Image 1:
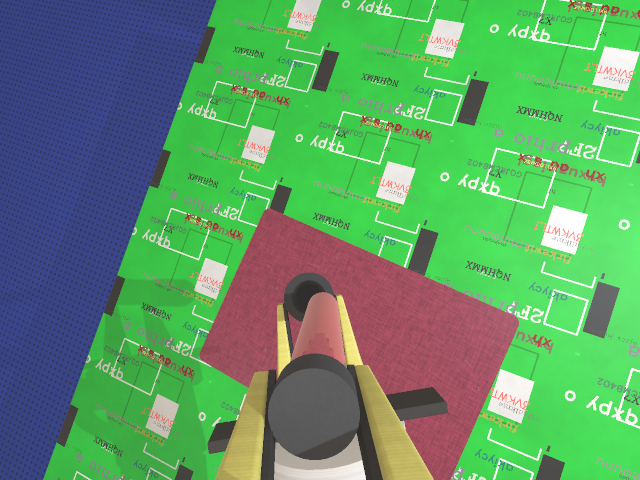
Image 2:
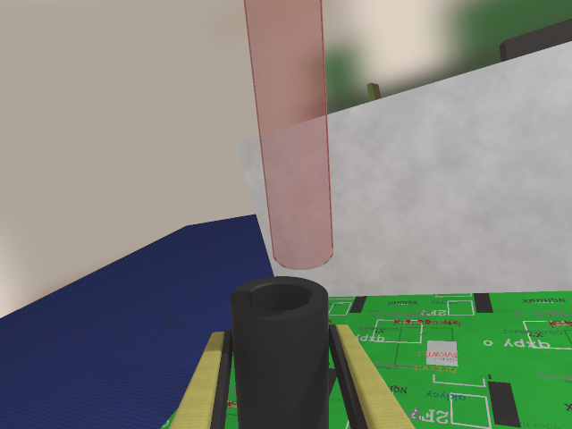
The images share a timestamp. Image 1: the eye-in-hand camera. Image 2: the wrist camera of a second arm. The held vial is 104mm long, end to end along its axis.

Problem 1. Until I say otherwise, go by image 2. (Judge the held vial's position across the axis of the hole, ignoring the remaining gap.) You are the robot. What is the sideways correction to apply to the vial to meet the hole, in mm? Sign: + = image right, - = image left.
-6.1 mm
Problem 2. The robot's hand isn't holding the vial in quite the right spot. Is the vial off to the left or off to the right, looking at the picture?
It's off to the right.
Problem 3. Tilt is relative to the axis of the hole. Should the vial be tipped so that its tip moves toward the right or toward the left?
Its tip should move toward the left.
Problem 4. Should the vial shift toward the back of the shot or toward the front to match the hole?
Toward the back
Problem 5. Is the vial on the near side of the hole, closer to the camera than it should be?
Yes
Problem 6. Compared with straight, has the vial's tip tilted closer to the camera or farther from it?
Farther from the camera.
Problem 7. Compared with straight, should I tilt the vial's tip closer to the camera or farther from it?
Closer to the camera.
